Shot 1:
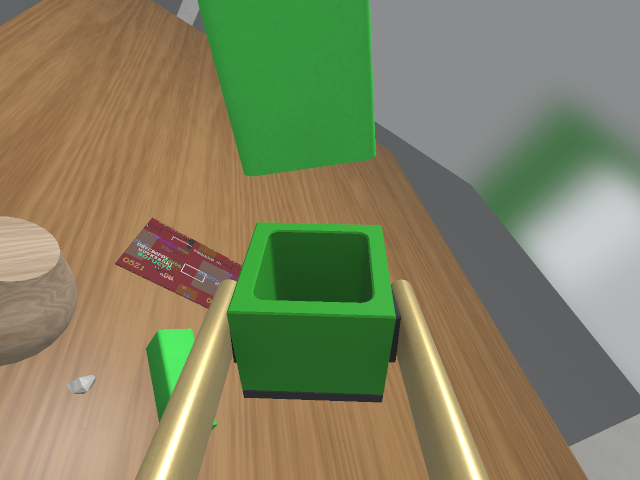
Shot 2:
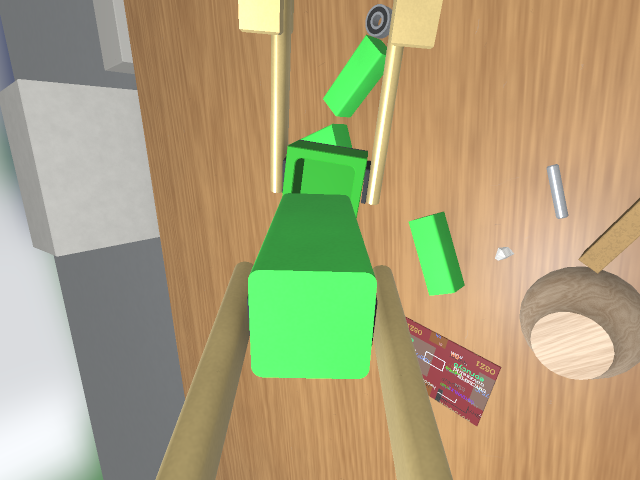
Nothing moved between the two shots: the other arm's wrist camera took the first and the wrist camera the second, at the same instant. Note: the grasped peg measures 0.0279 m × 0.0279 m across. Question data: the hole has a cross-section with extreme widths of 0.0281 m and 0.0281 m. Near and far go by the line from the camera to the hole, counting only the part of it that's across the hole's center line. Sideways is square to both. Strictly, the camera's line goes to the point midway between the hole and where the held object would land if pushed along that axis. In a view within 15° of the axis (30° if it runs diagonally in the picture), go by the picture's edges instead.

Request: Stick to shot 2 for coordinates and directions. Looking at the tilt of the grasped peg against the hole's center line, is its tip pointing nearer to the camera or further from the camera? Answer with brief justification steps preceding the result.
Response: Tip at (315, 227)
50 mm back along its center line: (313, 278)
If it were straight, that would be at (292, 278)
The difference has a component of 8.9 px nearer to the camera
At about 3.08 px/mm, that's 8.9 / 3.08 = 2.9 mm
Its back end leans asin(2.9 / 50) = 3° that way, so its tip points further from the camera
So: Further
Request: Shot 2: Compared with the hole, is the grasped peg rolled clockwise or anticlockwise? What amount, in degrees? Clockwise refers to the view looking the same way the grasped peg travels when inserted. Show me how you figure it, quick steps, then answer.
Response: Across its tip, its midline runs from (281, 226) to (349, 228)
Matched to the hole, that would run from (281, 222) to (348, 231)
So it's rolled about 6° anticlockwise
So: 6° anticlockwise
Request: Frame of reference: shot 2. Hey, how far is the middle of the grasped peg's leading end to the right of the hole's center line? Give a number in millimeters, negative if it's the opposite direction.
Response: 4.5
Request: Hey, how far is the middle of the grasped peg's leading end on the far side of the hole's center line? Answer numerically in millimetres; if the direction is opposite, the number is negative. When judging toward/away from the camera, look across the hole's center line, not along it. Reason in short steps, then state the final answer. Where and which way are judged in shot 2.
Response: Shot 2: tip at (315, 227), hole at (321, 191)
Shot 1: tip at (307, 142), hole at (315, 261)
Let g be the gap along the axis, d the offset away from shot 2's camera, and s the offset to the right in shot 2
s ≈ 4.5 mm
In shot 2 it looks 13.8 mm out along the axis: 0.24 g + 0.97 d - 0.05 s = 13.8
In shot 1 it looks 27.7 mm out along the axis: 0.78 g + 0.58 d + 0.23 s = 27.7
Solving: g = 28.7 mm, d = 7.4 mm
So: 7.4
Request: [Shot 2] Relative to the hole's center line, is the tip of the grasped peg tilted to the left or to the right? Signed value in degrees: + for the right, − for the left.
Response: -6
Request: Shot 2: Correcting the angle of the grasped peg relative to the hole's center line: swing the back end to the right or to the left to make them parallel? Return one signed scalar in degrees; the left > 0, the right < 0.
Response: 6
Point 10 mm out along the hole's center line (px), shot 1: (315, 229)
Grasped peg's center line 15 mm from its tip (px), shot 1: (297, 73)
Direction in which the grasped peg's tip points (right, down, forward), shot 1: [0.12, 0.79, 0.60]
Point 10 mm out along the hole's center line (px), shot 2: (318, 196)
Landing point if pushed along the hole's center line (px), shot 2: (323, 209)
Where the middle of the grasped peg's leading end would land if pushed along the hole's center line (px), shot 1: (309, 242)
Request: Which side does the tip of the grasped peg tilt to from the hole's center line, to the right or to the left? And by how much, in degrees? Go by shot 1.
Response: 7° right
